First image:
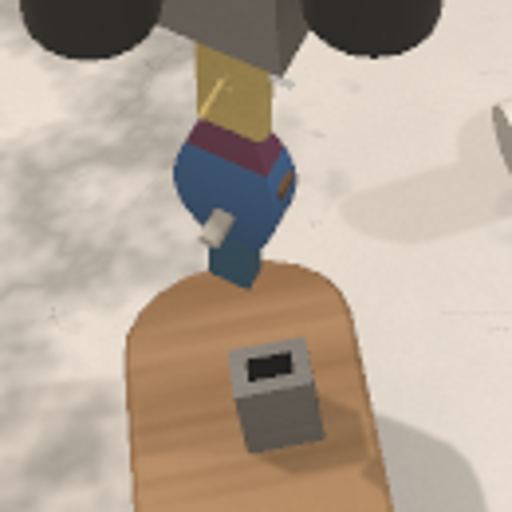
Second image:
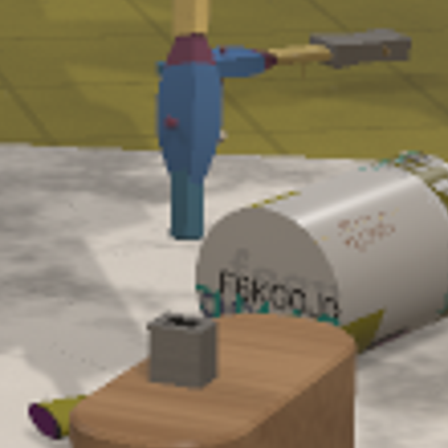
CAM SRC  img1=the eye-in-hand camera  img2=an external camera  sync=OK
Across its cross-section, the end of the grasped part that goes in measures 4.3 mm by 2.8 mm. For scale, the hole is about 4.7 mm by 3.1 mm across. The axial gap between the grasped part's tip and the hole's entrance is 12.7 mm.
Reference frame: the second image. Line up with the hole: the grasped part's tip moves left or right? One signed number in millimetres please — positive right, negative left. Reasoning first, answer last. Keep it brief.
Leading end at (186, 238), hole at (182, 322)
Gap along the axis ≈ 12.7 mm
Pushed straight in, it lands at (187, 325)
Its miss has a component of 4.6 px right
Scale that way ≈ 7.16 px/mm
Offset = 4.6 / 7.16 = 0.6 mm
=> -0.6

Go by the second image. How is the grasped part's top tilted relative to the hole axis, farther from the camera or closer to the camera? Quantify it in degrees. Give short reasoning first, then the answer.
If it were straight, the grasped part would be seen about 73° from end-on
It's seen about 95° from end-on
Its top leans 95 - 73 = 22° farther from the camera, so its leading end points closer to the camera
=> 22° farther

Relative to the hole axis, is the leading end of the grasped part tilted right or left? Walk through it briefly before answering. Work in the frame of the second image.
Leading end at (186, 238)
30 mm back along its center line: (191, 21)
If it were straight, that would be at (184, 24)
The difference has a component of 6.8 px right
At about 7.39 px/mm, that's 6.8 / 7.39 = 0.9 mm
Its top leans asin(0.9 / 30) = 2° that way, so its leading end points left
=> left

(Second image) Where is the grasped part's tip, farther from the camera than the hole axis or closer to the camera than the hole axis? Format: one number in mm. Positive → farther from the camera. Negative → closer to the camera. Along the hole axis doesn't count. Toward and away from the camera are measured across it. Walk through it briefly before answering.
The second image: leading end at (186, 238), hole at (182, 322)
The first image: leading end at (235, 271), hole at (269, 366)
Let g be the gap along the axis, d the offset away from the second image's camera, and s the offset to the right in the second image
s ≈ 0.6 mm
In the second image it looks 11.6 mm out along the axis: 0.95 g + 0.31 d = 11.6
In the first image it looks 9.6 mm out along the axis: 0.7 g - 0.67 d - 0.27 s = 9.6
Solving: g = 12.7 mm, d = -1.4 mm
=> -1.4
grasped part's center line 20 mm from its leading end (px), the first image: (234, 166)
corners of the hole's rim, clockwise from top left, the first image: (245, 360), (290, 351), (294, 373), (248, 382)
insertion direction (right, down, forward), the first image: [0.17, 0.82, 0.55]
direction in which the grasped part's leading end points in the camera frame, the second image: [-0.03, 1.00, 0.07]
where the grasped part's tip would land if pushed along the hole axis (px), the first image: (256, 361)
